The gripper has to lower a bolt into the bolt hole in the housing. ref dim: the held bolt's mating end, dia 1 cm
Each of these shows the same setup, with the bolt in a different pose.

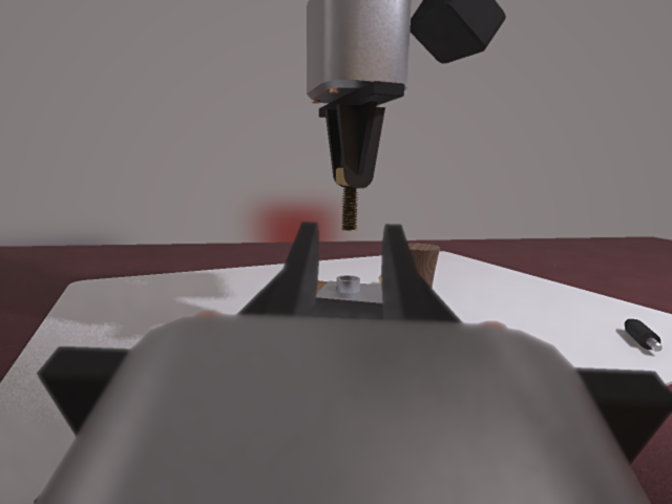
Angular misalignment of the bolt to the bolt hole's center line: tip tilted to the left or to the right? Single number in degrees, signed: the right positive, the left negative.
0

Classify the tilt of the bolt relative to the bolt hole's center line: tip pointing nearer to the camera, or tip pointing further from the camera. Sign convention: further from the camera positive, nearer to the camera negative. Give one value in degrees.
0

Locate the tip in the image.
(349, 230)

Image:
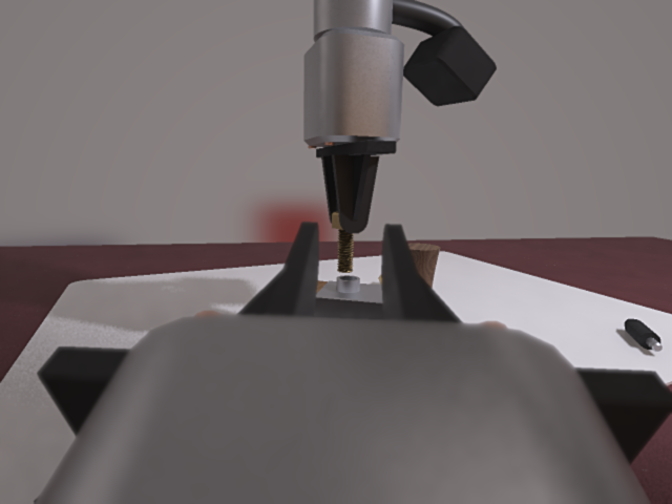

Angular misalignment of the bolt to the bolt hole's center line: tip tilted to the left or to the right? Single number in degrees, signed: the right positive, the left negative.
0

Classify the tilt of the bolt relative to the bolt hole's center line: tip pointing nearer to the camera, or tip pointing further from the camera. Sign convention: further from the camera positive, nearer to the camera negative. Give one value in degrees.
0

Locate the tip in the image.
(345, 271)

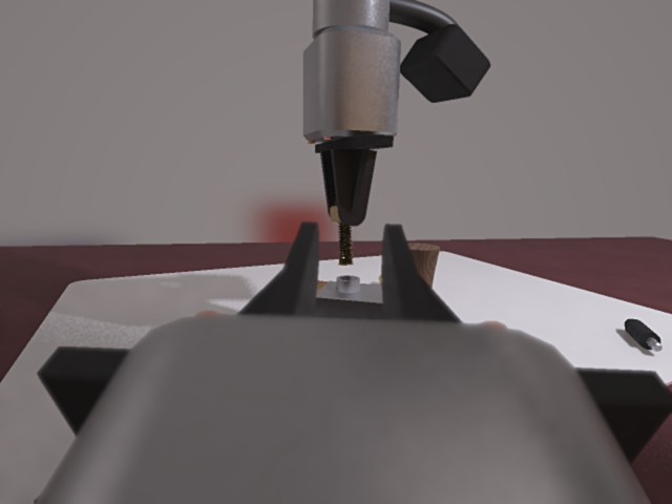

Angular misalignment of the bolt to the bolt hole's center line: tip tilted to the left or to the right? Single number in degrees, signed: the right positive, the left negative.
3

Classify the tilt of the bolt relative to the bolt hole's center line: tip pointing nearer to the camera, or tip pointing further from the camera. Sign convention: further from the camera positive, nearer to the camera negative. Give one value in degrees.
-8

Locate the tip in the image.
(346, 264)

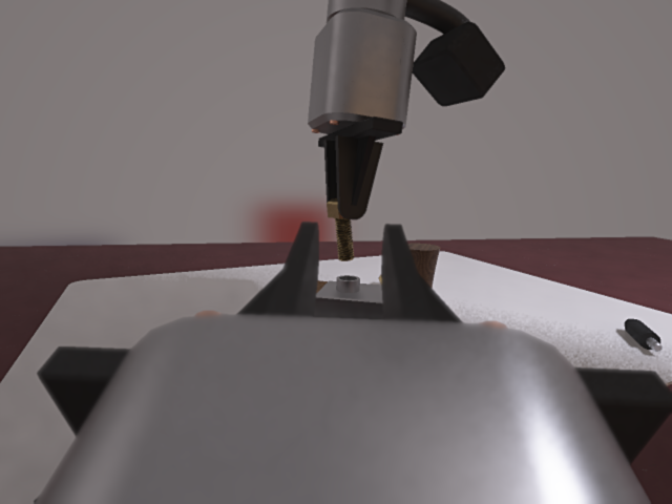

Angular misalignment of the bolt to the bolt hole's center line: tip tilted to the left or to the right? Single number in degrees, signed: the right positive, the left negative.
6

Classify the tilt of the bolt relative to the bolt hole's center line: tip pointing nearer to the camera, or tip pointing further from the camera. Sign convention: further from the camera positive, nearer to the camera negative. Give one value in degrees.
6

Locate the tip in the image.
(346, 259)

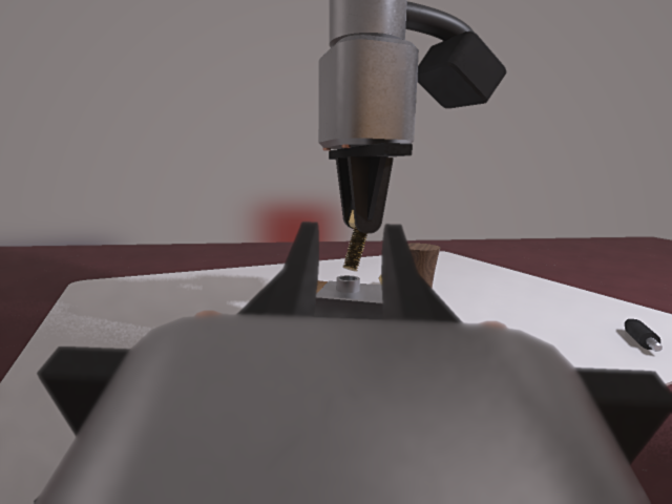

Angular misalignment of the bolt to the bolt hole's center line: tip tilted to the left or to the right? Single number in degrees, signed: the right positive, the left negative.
-14

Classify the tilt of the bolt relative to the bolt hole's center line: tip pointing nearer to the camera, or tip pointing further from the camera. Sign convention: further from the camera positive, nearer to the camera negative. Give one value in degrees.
-21

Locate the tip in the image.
(350, 269)

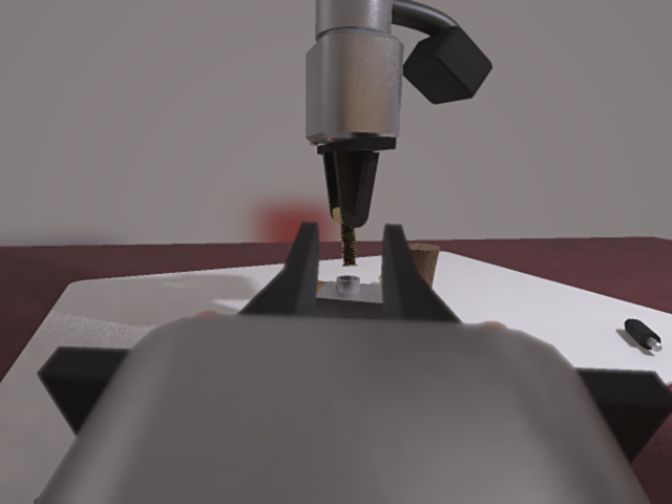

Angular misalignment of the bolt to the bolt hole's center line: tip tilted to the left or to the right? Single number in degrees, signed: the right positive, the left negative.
5

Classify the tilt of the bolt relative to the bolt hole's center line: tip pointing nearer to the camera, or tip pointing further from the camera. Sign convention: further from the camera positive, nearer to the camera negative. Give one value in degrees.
-15

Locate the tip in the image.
(349, 266)

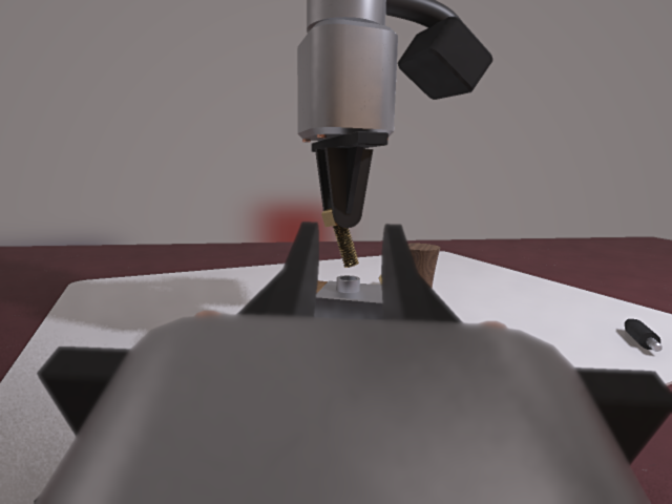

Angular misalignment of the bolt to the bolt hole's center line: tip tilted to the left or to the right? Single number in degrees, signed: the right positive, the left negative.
17

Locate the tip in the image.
(351, 265)

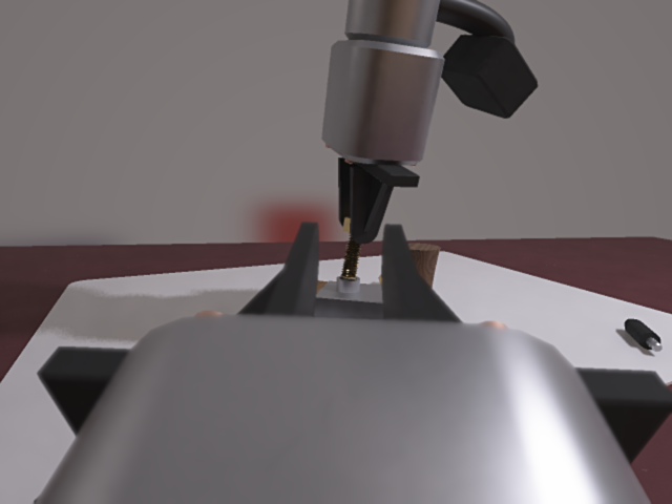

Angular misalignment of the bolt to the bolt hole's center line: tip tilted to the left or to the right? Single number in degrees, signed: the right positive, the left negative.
-9

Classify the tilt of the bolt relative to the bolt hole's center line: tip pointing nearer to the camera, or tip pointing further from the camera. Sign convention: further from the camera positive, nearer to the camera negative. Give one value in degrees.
-8

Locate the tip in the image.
(348, 277)
